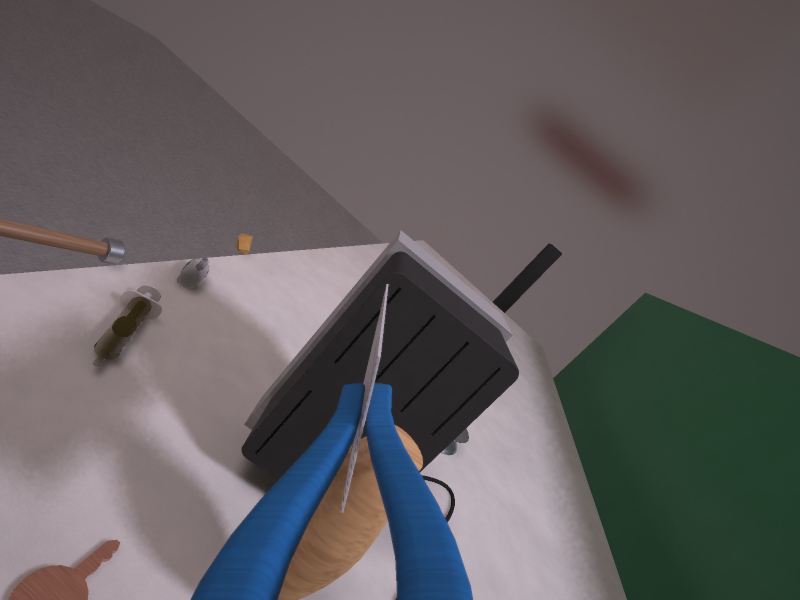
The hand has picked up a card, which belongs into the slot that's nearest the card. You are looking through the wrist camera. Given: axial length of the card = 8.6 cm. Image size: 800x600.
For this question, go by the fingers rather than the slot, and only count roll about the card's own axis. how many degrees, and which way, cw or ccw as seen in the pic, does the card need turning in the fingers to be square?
13° ccw
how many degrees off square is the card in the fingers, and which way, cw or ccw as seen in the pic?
13° cw
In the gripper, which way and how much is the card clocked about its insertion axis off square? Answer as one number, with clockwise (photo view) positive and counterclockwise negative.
13°
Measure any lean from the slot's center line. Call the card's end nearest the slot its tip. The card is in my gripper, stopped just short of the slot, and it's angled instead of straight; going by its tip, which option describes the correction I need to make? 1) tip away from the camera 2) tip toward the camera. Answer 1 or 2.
2
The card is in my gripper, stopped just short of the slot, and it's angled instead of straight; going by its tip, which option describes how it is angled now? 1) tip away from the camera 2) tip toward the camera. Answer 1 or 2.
1
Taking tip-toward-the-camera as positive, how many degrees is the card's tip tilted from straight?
-3 degrees
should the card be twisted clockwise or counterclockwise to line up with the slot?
clockwise
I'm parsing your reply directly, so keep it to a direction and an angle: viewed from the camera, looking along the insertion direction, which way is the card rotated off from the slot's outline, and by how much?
counterclockwise 26°
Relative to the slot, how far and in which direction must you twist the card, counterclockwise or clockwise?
Twist it 26° clockwise.
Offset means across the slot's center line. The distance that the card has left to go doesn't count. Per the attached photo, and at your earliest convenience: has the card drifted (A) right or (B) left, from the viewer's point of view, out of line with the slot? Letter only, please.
A
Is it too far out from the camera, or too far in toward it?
Too far in toward the camera, 1.5 mm.
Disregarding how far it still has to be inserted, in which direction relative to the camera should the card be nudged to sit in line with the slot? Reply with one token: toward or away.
away
